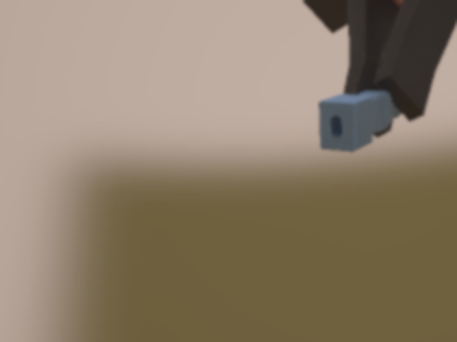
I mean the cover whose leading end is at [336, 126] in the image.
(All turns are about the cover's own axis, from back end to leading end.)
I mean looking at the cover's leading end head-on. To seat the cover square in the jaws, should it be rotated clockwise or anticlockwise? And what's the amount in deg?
Anticlockwise, 28 deg
